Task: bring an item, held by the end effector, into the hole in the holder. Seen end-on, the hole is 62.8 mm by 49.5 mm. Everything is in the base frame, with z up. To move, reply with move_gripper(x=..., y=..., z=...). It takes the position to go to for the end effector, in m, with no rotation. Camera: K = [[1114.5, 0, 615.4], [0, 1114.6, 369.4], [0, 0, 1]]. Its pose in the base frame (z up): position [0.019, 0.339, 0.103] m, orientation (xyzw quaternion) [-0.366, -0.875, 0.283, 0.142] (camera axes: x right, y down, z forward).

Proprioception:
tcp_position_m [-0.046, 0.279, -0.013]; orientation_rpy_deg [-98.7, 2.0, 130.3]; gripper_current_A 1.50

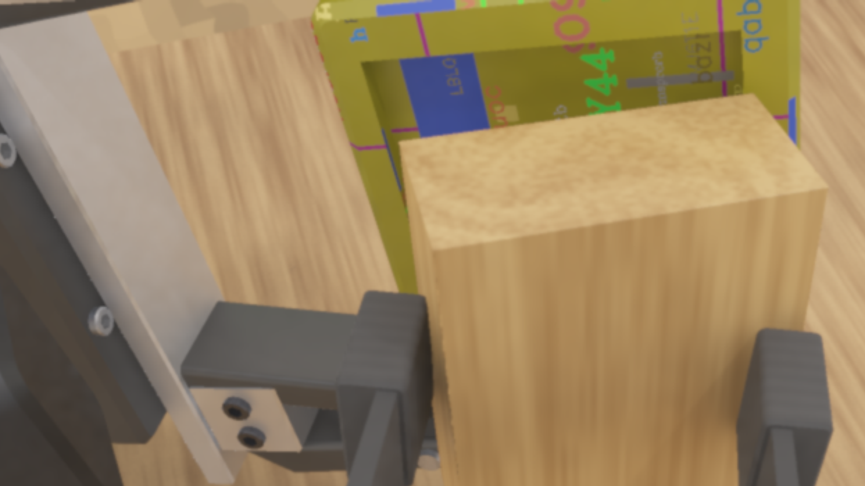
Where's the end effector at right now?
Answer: [-0.046, 0.279, -0.013]
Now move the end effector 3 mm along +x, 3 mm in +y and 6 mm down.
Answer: move_gripper(x=-0.043, y=0.282, z=-0.019)
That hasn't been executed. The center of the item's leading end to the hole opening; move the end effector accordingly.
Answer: move_gripper(x=-0.053, y=0.272, z=-0.011)
